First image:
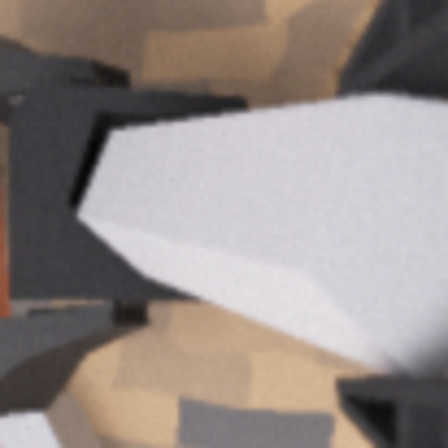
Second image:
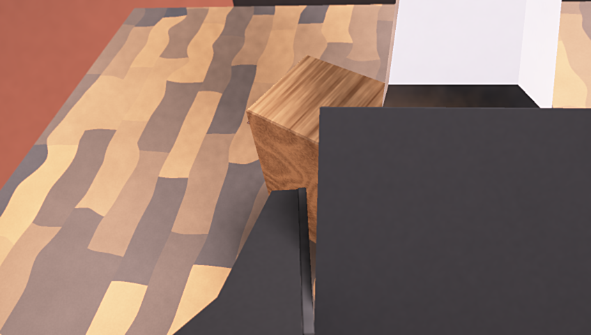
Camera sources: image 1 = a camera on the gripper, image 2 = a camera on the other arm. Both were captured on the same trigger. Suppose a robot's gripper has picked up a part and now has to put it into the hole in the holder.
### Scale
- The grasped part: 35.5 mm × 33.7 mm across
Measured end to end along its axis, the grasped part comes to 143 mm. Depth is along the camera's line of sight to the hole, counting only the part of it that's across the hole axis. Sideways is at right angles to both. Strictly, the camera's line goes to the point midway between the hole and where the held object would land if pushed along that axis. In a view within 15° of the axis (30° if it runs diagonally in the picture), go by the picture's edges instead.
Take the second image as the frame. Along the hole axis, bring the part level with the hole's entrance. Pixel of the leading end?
(456, 140)
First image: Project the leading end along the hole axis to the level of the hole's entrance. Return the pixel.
(144, 201)
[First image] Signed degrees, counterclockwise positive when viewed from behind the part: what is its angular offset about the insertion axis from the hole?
-3
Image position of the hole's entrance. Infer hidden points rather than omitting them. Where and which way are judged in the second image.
(432, 140)
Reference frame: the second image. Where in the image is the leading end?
(456, 108)
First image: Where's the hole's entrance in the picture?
(144, 181)
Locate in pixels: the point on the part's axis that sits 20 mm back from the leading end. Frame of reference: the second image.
(466, 18)
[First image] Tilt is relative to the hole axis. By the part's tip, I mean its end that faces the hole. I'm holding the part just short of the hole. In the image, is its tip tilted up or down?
Up
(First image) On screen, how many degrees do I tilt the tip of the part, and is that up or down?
6°, down
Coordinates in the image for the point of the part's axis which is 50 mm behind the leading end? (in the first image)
(212, 206)
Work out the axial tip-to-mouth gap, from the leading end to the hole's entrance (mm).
7 mm
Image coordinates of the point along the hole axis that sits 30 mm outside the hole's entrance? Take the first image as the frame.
(176, 167)
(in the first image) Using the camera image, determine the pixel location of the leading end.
(151, 198)
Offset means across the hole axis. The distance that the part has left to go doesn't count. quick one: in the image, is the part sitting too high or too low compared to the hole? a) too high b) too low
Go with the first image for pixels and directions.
b
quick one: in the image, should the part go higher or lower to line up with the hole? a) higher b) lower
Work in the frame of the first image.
a
